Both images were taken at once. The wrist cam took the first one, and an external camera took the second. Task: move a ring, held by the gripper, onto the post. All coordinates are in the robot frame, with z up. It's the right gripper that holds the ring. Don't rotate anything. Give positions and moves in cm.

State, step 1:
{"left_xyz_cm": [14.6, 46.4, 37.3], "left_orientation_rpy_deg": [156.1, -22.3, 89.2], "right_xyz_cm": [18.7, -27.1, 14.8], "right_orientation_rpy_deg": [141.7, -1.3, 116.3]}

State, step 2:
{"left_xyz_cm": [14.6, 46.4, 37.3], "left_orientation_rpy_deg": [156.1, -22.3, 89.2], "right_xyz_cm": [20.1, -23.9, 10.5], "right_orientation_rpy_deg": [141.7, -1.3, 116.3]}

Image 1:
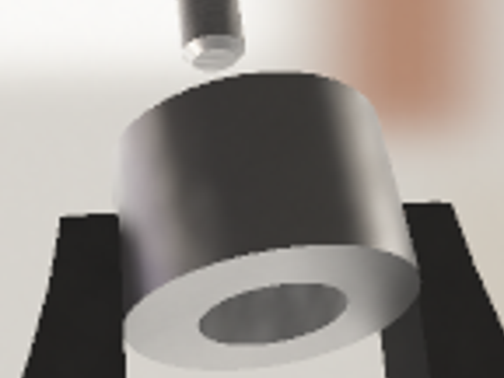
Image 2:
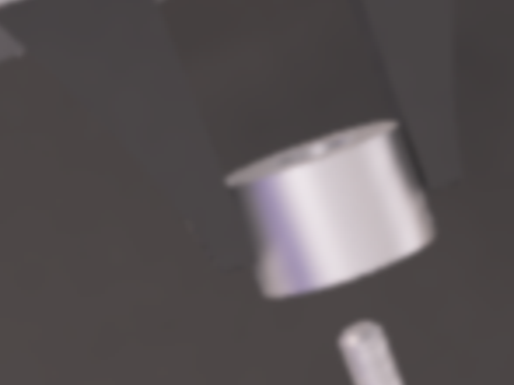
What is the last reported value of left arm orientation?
[156.1, -22.3, 89.2]
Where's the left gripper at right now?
[14.6, 46.4, 37.3]
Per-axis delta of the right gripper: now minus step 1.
[1.4, 3.2, -4.3]
